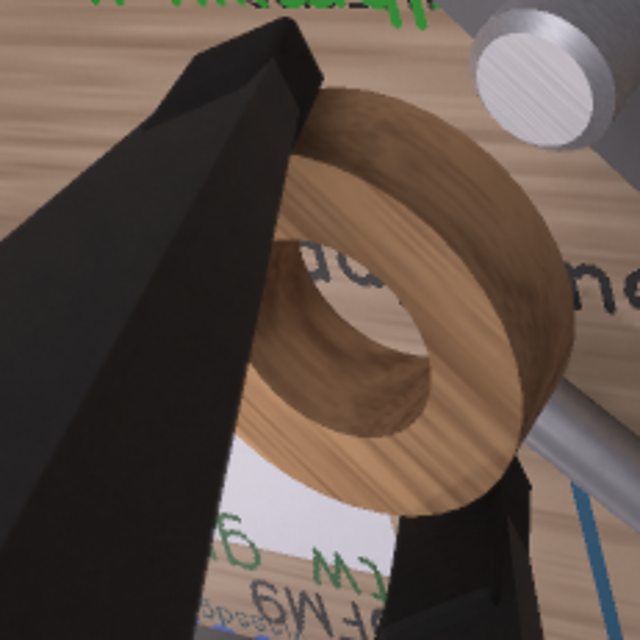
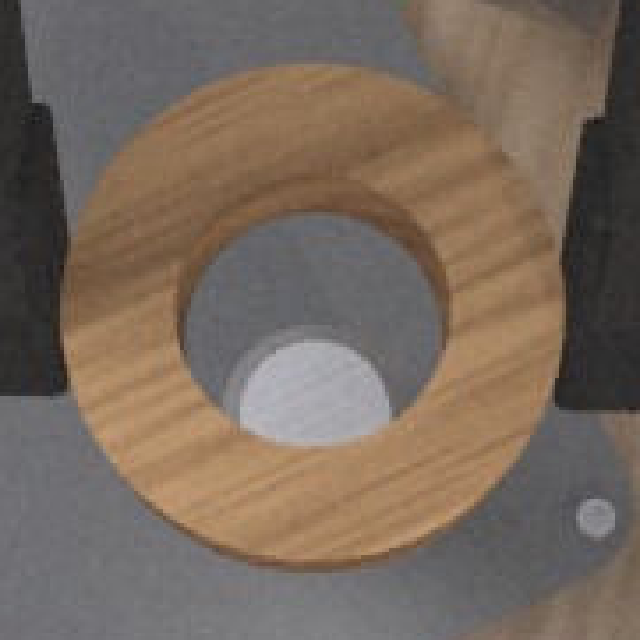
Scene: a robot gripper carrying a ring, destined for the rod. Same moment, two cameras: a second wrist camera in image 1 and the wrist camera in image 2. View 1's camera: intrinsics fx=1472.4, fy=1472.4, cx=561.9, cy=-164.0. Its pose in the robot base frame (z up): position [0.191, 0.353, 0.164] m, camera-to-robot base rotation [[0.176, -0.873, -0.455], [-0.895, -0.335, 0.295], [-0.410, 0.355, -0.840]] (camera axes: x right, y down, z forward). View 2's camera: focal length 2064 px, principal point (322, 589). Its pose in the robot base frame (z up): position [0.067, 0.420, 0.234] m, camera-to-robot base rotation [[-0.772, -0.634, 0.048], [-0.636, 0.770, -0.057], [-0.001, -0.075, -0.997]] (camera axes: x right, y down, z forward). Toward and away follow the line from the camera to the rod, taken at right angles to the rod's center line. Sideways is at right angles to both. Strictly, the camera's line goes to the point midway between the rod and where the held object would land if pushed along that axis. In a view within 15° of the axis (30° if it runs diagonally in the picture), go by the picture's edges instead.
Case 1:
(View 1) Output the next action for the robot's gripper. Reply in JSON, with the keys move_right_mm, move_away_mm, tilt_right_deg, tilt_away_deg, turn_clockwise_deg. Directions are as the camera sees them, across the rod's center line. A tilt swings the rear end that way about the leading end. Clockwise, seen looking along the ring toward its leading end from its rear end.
{"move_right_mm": -0.4, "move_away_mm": 0.8, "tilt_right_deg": 0, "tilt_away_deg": 0, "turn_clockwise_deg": 0}
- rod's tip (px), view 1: (533, 90)
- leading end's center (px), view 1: (391, 263)
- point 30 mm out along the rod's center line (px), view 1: (402, 244)
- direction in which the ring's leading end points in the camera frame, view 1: [0.41, -0.35, 0.84]
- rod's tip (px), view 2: (315, 415)
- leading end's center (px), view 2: (313, 339)
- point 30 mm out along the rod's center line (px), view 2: (313, 357)
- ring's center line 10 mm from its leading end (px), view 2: (312, 313)
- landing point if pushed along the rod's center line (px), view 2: (315, 406)
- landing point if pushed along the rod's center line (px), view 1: (539, 88)

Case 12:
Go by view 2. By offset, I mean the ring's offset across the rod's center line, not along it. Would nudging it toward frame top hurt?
Yes

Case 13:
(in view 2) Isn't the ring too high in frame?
Yes
